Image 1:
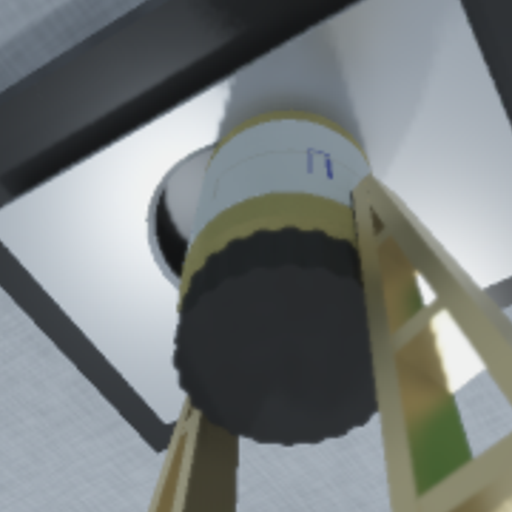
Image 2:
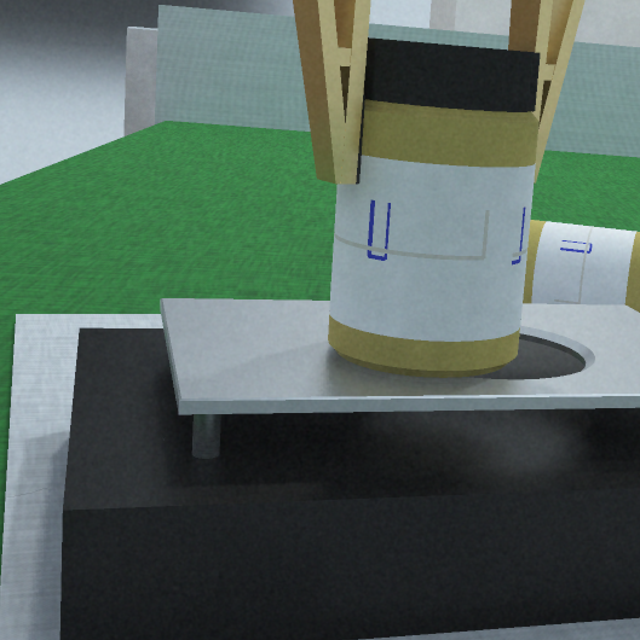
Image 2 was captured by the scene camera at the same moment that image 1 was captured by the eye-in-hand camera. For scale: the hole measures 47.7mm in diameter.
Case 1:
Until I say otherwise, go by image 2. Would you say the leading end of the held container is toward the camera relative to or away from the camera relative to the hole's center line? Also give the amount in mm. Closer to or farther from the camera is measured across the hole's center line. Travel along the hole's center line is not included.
Toward, 10 mm
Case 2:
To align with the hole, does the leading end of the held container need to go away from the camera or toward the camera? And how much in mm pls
Away, 10 mm
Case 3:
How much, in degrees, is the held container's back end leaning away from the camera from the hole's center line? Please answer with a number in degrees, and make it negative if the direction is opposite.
0
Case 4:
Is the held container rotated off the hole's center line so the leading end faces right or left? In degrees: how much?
0 degrees
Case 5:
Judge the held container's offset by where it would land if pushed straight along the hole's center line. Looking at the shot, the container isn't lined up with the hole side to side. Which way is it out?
Left
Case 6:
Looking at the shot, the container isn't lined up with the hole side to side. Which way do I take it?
Right
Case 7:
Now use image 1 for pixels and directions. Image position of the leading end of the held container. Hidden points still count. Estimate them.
(288,188)
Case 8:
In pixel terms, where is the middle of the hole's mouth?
(248,234)
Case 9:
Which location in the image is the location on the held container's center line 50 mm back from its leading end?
(288,308)
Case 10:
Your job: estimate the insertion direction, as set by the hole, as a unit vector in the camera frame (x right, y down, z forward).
[0.00, -0.55, 0.83]
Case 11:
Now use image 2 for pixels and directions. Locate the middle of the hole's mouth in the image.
(481,346)
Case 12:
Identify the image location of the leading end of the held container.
(422,353)
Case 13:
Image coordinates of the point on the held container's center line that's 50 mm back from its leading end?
(440,122)
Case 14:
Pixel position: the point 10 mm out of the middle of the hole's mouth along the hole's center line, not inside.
(484,303)
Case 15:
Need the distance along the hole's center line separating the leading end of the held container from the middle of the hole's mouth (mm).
0 mm
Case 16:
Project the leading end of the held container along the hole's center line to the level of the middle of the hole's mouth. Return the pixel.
(422,354)
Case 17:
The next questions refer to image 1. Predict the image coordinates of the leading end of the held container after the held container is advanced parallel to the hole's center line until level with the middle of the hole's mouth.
(288,188)
